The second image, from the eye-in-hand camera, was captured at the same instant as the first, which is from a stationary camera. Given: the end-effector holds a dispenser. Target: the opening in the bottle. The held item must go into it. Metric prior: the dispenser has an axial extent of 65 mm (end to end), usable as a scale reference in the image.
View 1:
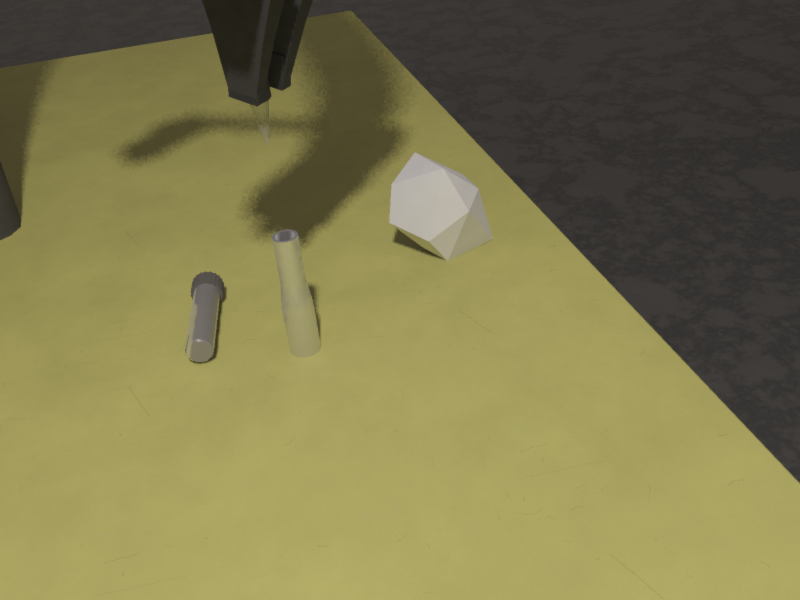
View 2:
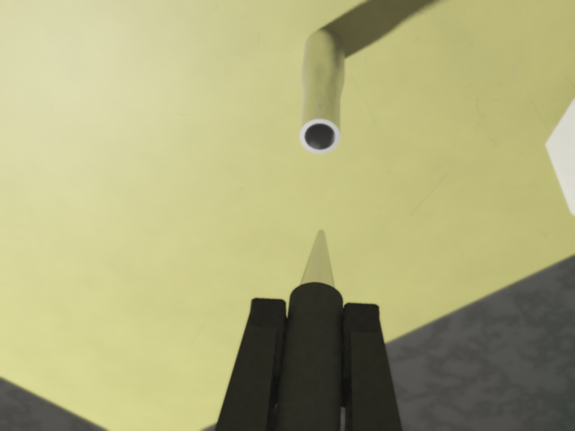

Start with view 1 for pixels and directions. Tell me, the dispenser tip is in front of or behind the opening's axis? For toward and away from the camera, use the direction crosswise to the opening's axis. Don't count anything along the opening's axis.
Behind

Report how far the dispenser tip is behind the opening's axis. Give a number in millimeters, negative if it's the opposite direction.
2.4

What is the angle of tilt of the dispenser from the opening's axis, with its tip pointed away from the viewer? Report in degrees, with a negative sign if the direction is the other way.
1

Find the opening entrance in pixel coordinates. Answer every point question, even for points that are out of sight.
(284, 235)

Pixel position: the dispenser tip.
(267, 144)

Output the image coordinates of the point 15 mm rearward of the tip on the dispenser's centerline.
(262, 117)

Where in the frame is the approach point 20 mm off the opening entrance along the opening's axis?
(278, 204)

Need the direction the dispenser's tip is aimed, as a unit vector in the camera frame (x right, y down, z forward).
[0.09, 0.81, 0.57]

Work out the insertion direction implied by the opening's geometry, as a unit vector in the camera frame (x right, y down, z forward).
[0.09, 0.83, 0.56]

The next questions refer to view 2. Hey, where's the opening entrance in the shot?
(319, 136)

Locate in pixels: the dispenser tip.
(321, 232)

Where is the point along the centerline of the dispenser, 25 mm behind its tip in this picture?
(316, 298)

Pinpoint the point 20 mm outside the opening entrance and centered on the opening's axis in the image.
(318, 168)

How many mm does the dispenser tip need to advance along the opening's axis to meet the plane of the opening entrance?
54.0 mm

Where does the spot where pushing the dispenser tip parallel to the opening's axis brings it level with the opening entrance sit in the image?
(324, 132)

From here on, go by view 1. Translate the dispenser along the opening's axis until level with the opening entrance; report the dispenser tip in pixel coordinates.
(284, 234)
